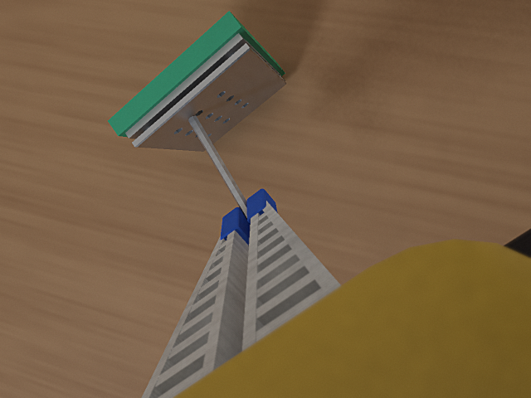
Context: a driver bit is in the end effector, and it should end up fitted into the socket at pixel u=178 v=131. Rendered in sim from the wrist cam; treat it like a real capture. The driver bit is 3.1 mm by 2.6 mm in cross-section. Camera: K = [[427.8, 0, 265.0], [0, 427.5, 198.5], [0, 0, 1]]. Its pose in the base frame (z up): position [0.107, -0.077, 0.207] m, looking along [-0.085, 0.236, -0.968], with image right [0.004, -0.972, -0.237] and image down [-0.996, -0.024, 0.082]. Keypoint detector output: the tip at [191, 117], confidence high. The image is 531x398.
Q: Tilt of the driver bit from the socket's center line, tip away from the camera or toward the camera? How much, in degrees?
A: Away, 4°

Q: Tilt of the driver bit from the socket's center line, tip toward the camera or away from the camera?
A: Away

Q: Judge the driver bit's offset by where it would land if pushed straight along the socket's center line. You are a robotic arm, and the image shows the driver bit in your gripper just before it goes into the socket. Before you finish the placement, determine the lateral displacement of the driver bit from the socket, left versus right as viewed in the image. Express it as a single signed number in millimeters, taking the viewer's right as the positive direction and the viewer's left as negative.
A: +6.2 mm

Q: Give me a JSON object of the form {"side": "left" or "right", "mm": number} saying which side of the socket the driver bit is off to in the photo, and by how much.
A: {"side": "right", "mm": 6.2}

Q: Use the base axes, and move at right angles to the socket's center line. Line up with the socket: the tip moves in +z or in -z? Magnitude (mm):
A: -z, 1.9 mm
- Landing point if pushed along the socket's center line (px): [191, 117]
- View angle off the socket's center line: 72°
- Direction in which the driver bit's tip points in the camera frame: [-0.51, -0.85, 0.15]

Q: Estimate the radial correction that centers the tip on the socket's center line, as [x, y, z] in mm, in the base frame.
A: [-4.3, 5.6, -1.9]
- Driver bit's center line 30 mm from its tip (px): [238, 196]

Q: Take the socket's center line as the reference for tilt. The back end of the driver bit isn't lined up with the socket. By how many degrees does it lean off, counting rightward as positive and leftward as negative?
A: -5°

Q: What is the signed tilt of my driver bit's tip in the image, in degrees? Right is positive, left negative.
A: 5°

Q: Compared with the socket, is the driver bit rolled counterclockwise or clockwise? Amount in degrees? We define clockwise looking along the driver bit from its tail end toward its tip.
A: Can't tell exactly from this view: somewhere between 32° clockwise and 18° counterclockwise. A closer look or another angle would help.

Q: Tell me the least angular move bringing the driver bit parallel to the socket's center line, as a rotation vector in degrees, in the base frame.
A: [3, -4, 3]

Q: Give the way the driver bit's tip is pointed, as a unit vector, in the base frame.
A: [0.83, 0.55, -0.09]

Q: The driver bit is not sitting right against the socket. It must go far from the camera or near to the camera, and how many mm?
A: Far from the camera, by 3.9 mm.

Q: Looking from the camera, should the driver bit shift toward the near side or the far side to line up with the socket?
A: Far side
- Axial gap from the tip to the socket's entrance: 0.3 mm
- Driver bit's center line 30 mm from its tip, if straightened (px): [245, 193]
